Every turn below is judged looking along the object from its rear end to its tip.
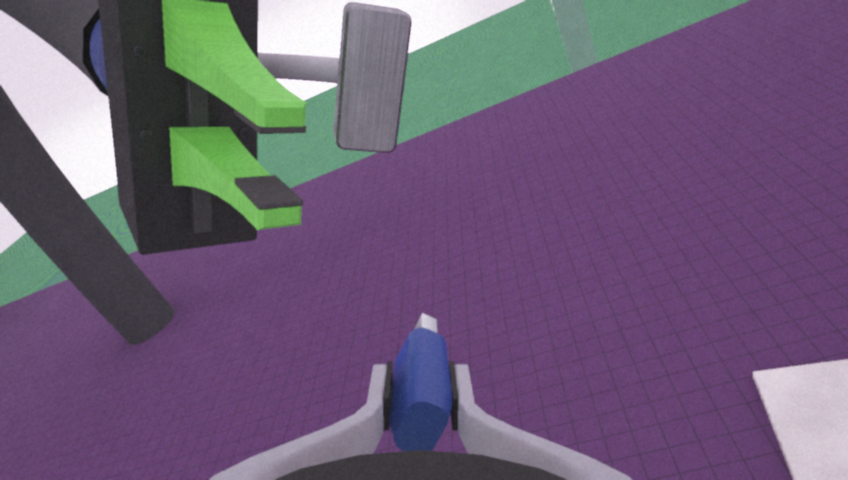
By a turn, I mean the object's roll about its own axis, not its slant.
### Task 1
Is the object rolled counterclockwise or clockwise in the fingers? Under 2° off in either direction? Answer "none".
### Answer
clockwise
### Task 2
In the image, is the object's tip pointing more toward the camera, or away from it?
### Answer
away
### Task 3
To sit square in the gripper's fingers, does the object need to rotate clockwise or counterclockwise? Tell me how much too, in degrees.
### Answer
26° counterclockwise
